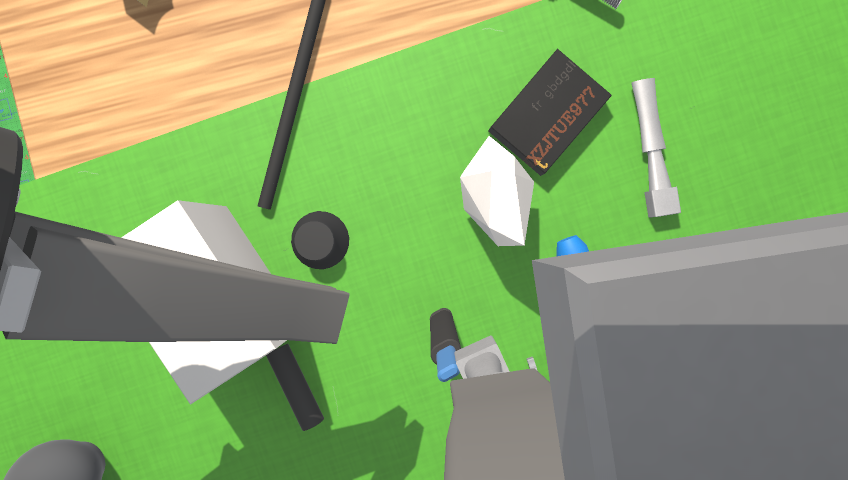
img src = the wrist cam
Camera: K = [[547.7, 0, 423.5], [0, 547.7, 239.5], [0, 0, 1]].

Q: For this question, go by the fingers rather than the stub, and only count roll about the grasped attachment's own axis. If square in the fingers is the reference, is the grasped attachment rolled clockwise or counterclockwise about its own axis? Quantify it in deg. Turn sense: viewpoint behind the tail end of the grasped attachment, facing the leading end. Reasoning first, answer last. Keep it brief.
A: Across its leading end, its midline runs from (460, 365) to (498, 348)
Square in the fingers, that would run from (458, 360) to (499, 354)
So it's rolled about 16° counterclockwise
Answer: 16° counterclockwise
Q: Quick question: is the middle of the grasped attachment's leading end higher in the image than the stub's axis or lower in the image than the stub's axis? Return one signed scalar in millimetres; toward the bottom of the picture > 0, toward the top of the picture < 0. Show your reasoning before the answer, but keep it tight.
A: Leading end at (479, 357), stub at (448, 373)
Gap along the axis ≈ 0.2 mm
Pushed straight on, it lands at (478, 357)
Its miss has a component of 16.8 px toward the top of the picture
Scale that way ≈ 2.81 px/mm
Offset = 16.8 / 2.81 = 6.0 mm
Answer: -6.0
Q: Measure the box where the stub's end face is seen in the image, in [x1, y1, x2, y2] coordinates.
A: [441, 368, 456, 379]
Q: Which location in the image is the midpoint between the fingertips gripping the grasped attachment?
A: (498, 412)
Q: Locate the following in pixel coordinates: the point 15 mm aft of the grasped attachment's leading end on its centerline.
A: (482, 367)
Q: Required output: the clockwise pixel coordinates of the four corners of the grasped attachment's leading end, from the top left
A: (453, 351), (491, 334), (504, 362), (466, 379)
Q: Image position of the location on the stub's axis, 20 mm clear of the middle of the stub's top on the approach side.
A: (451, 390)
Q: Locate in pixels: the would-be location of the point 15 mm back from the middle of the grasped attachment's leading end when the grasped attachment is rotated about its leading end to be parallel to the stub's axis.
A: (483, 367)
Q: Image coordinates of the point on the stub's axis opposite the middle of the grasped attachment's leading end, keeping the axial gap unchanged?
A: (448, 373)
